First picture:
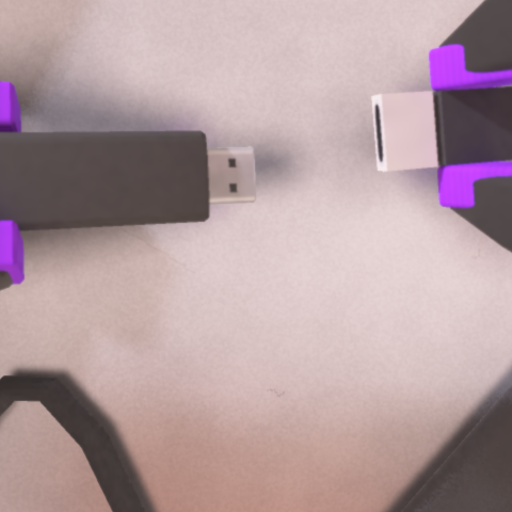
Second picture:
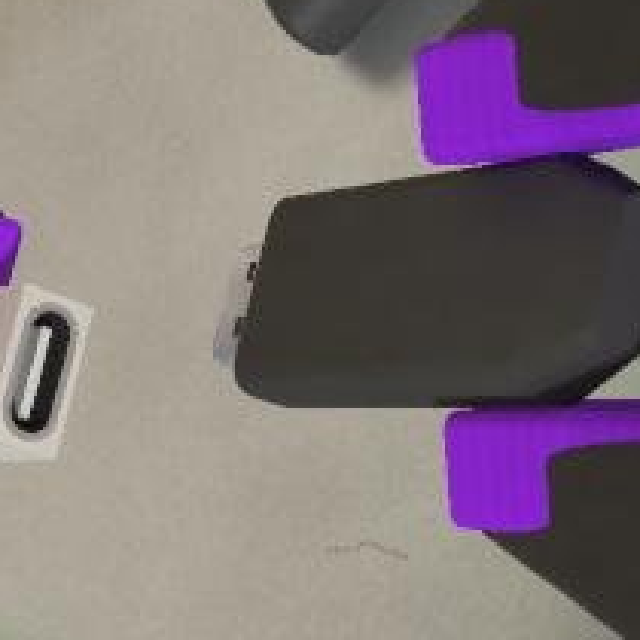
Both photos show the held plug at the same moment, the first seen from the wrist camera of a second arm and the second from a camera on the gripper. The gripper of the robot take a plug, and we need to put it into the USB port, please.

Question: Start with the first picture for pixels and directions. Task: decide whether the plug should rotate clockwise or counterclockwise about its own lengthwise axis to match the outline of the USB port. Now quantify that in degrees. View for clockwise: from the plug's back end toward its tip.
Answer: Clockwise, 2°
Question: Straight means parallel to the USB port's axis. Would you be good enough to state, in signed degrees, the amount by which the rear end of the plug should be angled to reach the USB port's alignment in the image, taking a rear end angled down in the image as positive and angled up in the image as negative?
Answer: +3°
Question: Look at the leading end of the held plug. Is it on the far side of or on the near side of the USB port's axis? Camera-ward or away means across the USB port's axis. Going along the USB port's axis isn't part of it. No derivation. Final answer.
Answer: Far side
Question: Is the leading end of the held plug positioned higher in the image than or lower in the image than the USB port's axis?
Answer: Lower
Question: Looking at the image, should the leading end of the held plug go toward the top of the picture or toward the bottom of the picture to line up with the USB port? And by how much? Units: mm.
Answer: Up, 4.7 mm
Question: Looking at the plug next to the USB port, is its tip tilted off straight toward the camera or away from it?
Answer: Its tip is tilted off away from the camera.
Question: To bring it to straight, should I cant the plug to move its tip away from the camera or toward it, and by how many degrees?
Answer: Tip toward the camera, 4°
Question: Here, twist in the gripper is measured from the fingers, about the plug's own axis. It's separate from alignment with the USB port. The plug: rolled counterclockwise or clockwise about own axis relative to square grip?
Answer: Clockwise
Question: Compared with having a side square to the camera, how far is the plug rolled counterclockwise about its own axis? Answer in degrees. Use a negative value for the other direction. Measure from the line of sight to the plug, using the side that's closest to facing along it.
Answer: 0
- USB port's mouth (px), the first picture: (379, 133)
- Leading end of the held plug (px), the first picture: (254, 174)
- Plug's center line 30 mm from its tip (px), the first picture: (31, 181)
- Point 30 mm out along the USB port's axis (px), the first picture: (172, 148)
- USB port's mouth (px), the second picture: (40, 371)
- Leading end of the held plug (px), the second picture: (238, 306)
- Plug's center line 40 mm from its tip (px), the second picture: (584, 278)
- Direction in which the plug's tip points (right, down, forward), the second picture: [-0.55, -0.04, 0.83]
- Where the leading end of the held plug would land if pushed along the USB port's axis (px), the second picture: (102, 324)
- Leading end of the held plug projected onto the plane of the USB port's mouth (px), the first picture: (375, 164)
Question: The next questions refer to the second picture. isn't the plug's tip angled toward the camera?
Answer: no
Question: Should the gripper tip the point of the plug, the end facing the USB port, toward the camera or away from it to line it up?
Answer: Toward the camera
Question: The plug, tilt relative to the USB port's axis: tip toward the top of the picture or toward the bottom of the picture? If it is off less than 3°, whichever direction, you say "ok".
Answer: ok
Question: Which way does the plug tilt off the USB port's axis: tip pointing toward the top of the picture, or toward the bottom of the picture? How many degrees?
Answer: Up, 1°
